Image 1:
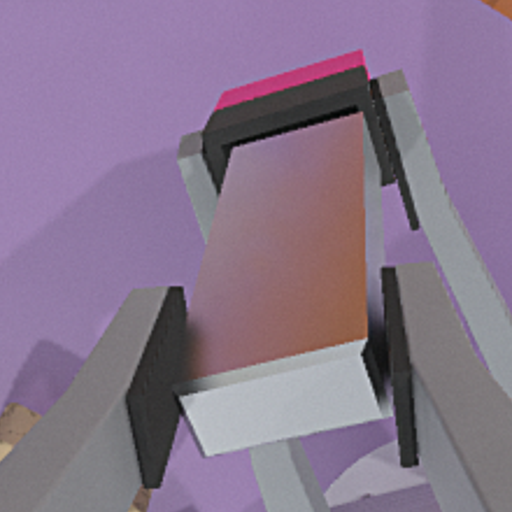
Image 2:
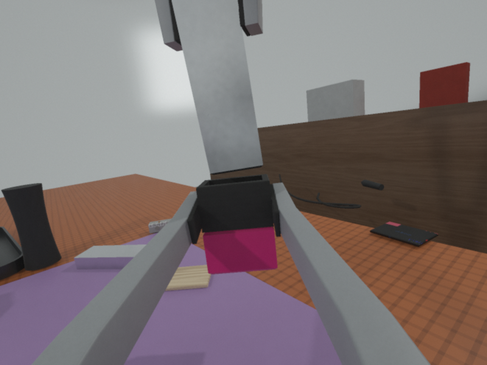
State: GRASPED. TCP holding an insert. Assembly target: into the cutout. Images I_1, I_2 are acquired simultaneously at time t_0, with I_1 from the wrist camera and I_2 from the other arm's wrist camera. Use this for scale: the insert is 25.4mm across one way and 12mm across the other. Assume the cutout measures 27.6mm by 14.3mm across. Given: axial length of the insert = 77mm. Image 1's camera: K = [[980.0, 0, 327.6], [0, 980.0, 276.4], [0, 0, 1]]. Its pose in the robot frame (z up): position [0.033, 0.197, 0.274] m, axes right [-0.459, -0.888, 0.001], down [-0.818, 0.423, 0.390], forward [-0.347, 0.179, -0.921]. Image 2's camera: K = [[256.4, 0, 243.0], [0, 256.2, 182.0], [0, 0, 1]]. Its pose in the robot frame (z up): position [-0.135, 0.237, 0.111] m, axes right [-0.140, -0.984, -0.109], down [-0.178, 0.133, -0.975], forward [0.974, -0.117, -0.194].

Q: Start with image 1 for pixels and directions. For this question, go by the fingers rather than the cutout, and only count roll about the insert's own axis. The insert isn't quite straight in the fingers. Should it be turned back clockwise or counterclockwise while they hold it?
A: It should be turned back clockwise, 11 degrees.
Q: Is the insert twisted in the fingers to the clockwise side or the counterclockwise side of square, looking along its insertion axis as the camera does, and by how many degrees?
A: the counterclockwise side, 11 degrees
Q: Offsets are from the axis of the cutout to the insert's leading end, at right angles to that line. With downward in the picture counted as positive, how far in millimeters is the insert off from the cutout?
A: -2.1 mm
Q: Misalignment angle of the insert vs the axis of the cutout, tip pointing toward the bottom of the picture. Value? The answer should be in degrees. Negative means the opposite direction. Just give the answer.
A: -8
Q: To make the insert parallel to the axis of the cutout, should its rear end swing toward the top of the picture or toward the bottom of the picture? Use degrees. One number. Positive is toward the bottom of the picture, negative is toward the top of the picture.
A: -8
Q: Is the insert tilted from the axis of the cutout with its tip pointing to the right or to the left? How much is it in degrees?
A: right, 1°
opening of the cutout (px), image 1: (299, 159)
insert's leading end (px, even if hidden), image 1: (306, 156)
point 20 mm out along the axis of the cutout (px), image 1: (295, 189)
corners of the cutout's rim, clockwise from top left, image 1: (220, 145), (356, 104), (377, 173), (244, 212)
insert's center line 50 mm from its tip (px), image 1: (292, 293)
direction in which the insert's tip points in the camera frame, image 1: [0.02, -0.50, 0.86]
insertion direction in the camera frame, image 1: [0.01, -0.37, 0.93]
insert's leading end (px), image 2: (237, 168)
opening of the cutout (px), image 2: (234, 180)
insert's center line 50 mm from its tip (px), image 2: (216, 58)
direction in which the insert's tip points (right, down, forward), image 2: [0.17, 0.94, 0.30]
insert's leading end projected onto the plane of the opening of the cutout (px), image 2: (238, 179)
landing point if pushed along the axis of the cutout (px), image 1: (307, 149)
